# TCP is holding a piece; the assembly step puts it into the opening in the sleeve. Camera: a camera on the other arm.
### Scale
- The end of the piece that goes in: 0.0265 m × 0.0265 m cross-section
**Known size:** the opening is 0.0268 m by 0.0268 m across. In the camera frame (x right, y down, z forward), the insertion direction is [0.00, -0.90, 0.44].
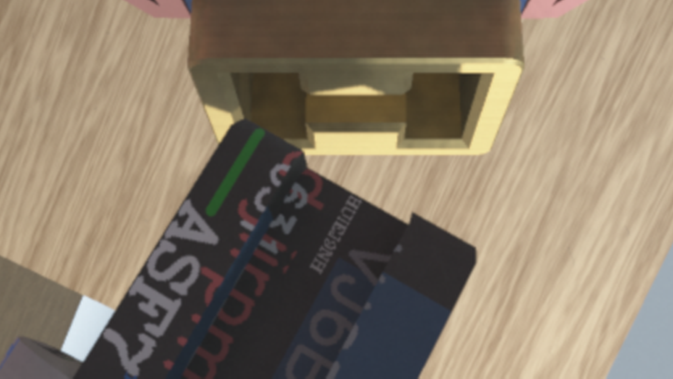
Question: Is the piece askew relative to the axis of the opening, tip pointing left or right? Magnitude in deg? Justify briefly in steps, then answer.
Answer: Tip at [359, 207]
10 mm back along its center line: [311, 293]
If it were straight, that would be at [359, 306]
The difference has a component of 48.3 px left
At about 9.83 px/mm, that's 48.3 / 9.83 = 4.9 mm
Its rear end leans asin(4.9 / 10) = 29° that way, so its tip points right
Answer: 29° right
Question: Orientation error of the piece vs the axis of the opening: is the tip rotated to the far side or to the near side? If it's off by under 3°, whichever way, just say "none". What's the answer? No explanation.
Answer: none
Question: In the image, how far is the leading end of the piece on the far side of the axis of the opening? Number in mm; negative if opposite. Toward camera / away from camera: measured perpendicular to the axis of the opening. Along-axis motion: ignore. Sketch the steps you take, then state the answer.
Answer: Tip at [359, 207], opening at [355, 114]
Gap along the axis ≈ 12.0 mm
Pushed straight in, it lands at [358, 98]
Its miss has a component of 16.3 px to the near side
Scale that way ≈ 2.77 px/mm
Offset = 16.3 / 2.77 = 5.9 mm
Answer: -5.9
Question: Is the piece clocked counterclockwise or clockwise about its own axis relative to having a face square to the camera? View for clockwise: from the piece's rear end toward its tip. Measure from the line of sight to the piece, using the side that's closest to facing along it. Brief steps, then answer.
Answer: Across its tip, its midline runs from [257, 149] to [465, 267]
Square to the camera, that would run from [256, 147] to [464, 269]
So it's rolled about 6° counterclockwise
Answer: counterclockwise
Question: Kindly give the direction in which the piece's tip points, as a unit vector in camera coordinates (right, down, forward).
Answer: [0.49, -0.79, 0.36]
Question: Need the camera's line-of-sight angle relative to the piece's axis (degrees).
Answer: 81
